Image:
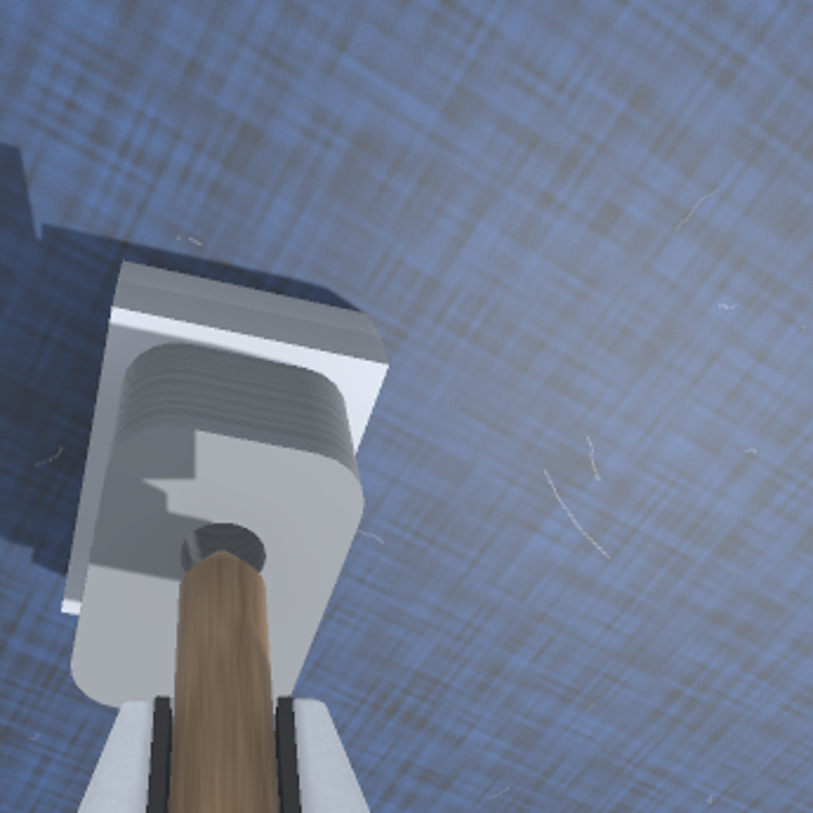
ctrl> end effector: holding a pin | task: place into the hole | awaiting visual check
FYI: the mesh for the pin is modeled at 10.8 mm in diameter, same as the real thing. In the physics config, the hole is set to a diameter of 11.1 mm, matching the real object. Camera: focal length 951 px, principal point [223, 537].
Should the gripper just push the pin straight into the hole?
Yes. It's lined up and straight, so slide it straight in.
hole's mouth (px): [222, 556]
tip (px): [222, 558]
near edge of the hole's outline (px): [222, 522]
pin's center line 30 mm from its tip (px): [223, 741]
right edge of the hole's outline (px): [265, 556]
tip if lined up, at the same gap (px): [222, 557]
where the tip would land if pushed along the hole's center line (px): [222, 557]
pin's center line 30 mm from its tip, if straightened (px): [221, 741]
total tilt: 0.3 degrees
